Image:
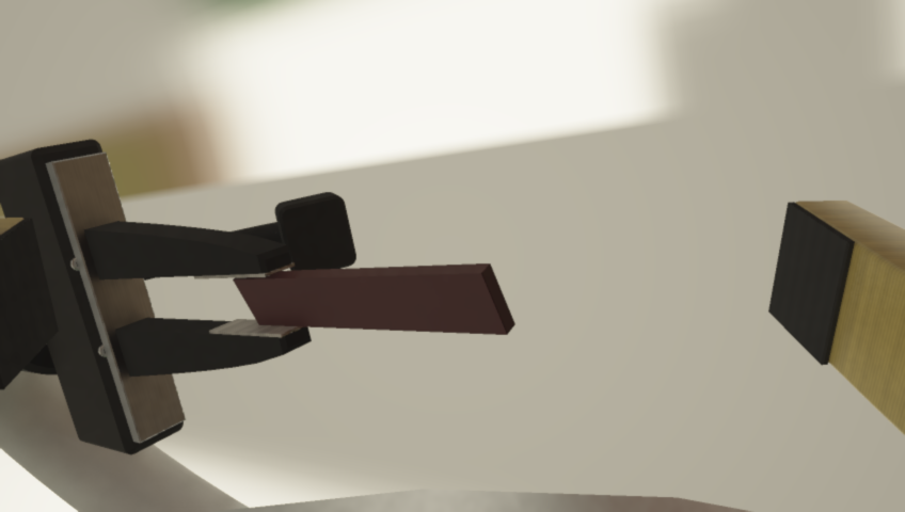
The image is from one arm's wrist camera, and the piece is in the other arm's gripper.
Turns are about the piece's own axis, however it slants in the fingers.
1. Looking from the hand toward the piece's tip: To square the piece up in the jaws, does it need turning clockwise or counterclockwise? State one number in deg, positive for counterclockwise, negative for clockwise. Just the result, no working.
16

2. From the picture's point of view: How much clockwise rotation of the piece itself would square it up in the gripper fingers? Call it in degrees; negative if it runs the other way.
16
